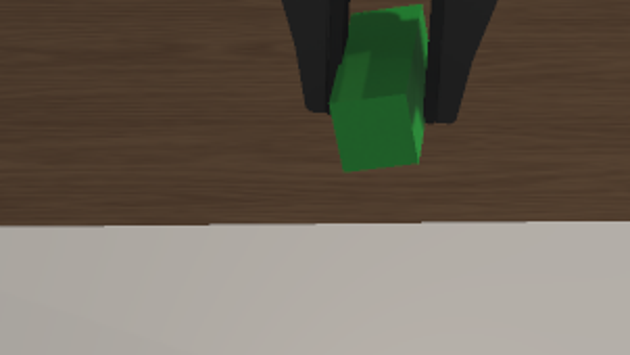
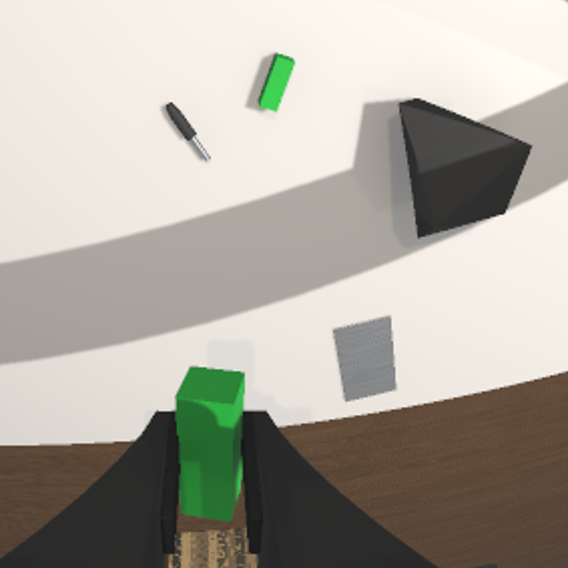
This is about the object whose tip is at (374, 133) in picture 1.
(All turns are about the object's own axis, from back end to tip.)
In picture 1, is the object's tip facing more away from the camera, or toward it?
Toward
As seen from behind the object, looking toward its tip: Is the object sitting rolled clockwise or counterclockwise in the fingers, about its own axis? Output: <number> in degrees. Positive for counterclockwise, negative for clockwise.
-13
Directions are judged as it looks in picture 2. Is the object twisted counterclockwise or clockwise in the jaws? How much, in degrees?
Clockwise, 13°
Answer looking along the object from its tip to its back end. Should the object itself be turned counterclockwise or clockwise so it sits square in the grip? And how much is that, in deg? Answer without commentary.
Clockwise, 13°
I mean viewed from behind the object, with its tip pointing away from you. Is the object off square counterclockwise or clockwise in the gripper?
Clockwise
